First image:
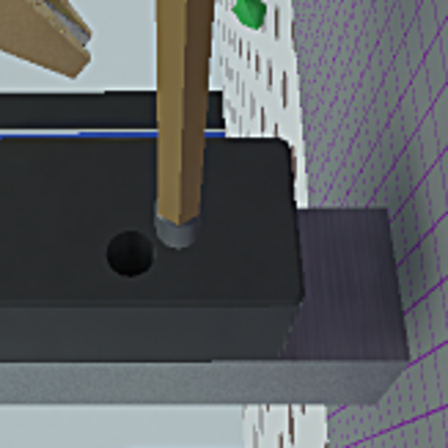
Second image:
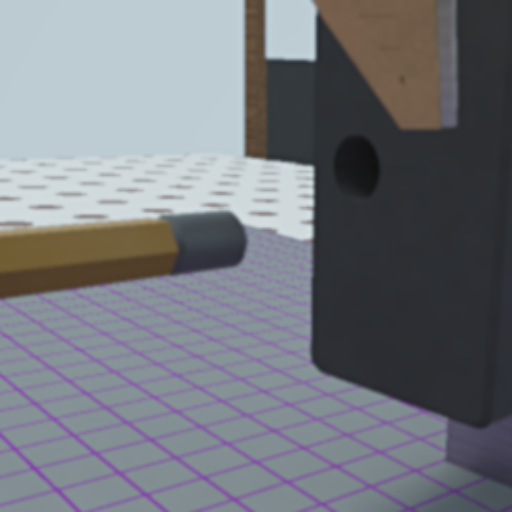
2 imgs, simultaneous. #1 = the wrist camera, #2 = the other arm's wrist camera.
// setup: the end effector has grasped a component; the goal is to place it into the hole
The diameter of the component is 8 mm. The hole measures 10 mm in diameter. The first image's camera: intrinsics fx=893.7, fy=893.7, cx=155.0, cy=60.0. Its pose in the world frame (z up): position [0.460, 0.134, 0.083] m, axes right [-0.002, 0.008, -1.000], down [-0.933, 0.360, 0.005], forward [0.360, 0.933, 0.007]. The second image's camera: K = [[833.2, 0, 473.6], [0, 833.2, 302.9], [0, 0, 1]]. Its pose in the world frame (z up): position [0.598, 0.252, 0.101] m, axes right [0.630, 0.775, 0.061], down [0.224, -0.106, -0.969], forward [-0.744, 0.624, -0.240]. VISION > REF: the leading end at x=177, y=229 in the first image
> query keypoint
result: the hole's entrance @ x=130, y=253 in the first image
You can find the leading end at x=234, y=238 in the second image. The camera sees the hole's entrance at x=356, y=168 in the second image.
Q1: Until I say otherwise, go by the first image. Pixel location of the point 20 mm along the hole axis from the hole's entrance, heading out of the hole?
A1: x=127, y=212
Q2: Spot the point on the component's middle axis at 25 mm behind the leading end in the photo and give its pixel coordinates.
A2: x=179, y=167
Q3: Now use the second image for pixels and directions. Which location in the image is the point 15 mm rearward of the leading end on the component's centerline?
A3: x=132, y=249
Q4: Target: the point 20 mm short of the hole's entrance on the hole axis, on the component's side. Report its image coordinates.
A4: x=246, y=172
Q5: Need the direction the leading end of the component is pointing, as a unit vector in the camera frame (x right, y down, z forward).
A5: [0.62, -0.15, 0.77]
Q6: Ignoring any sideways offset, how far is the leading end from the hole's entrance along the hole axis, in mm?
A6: 19.6 mm
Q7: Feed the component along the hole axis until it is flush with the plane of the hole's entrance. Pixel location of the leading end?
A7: x=339, y=226
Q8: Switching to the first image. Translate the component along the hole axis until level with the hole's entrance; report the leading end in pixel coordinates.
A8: x=176, y=268
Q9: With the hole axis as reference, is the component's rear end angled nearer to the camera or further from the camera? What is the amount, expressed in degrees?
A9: 0 degrees
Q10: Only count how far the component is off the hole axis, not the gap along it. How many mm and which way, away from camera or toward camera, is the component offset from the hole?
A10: 3.5 mm toward the camera.
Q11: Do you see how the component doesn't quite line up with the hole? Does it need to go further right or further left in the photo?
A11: It needs to go further left.
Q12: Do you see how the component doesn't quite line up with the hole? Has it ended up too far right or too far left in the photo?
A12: It's ended up too far right.
